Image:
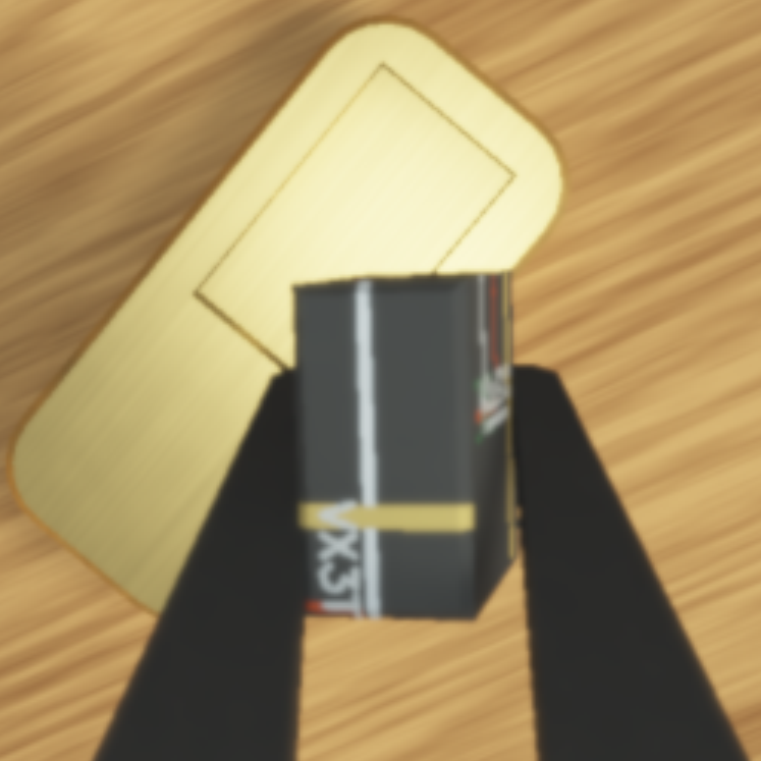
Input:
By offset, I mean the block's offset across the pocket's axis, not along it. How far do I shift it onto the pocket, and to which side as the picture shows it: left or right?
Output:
8.6 mm to the left
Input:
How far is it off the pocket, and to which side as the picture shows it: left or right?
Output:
8.6 mm to the right
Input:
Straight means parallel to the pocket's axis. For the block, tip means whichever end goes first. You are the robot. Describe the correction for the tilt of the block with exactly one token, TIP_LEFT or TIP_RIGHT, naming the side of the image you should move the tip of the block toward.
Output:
TIP_LEFT
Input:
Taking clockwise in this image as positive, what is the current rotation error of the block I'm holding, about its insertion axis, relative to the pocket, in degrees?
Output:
-42°
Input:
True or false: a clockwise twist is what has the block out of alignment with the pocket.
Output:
False
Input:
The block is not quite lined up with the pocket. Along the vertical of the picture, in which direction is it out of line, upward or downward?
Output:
Downward
